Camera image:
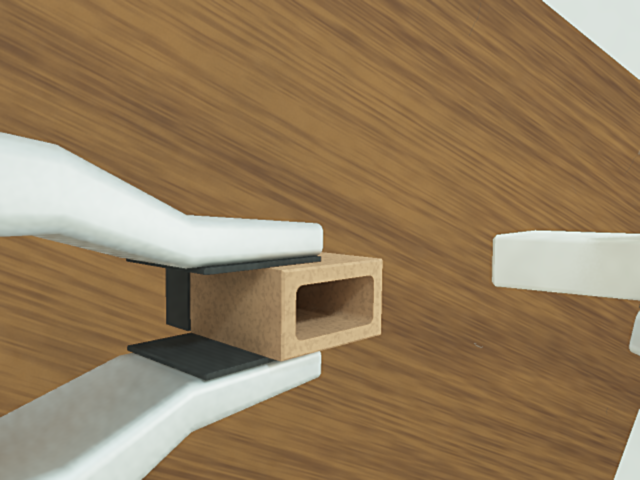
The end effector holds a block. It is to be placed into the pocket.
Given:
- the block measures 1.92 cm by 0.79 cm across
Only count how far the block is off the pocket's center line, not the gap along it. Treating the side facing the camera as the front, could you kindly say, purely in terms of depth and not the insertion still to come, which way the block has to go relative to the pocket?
Toward the front

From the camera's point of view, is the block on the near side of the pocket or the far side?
The far side.

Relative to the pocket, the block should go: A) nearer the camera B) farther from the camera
A

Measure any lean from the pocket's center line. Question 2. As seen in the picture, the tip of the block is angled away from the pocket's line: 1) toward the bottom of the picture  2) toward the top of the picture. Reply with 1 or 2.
1

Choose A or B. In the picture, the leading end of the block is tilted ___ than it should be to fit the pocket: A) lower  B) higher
A

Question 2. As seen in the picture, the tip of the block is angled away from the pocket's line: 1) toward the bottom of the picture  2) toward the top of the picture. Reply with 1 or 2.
1

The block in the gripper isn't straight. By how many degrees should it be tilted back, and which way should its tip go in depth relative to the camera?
5.3°, tip away from the camera

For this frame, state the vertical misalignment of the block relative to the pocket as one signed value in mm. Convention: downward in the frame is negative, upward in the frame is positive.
+12.8 mm

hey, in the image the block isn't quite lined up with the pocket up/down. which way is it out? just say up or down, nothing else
up
